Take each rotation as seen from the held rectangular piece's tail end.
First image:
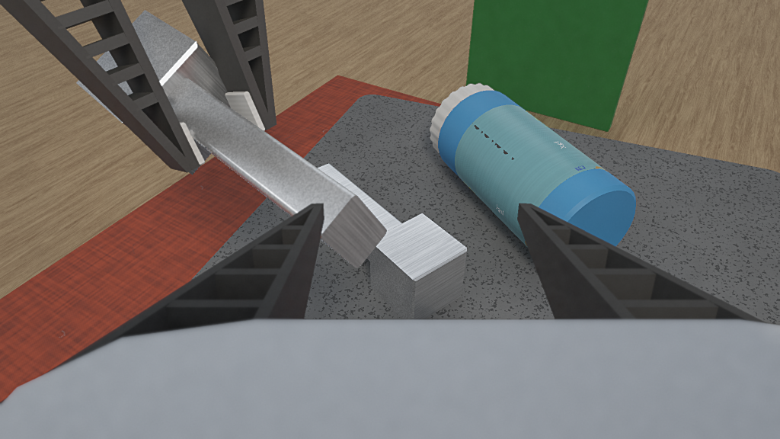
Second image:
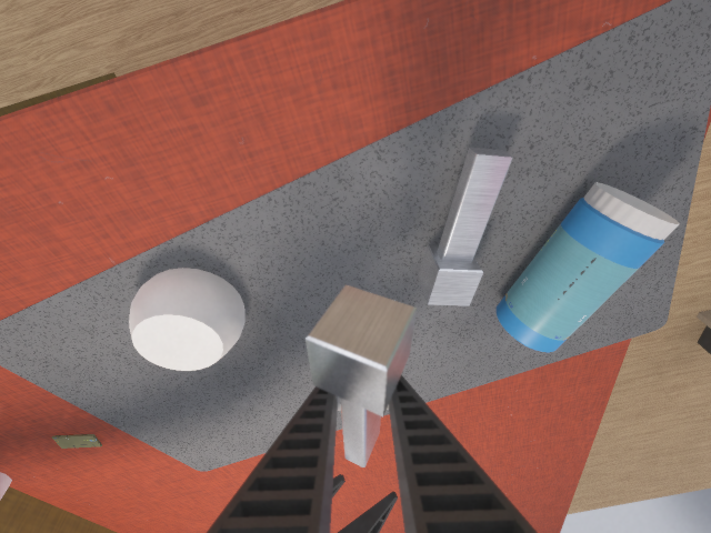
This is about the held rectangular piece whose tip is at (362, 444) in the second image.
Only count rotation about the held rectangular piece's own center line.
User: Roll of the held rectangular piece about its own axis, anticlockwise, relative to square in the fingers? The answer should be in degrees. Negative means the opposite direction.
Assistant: -27
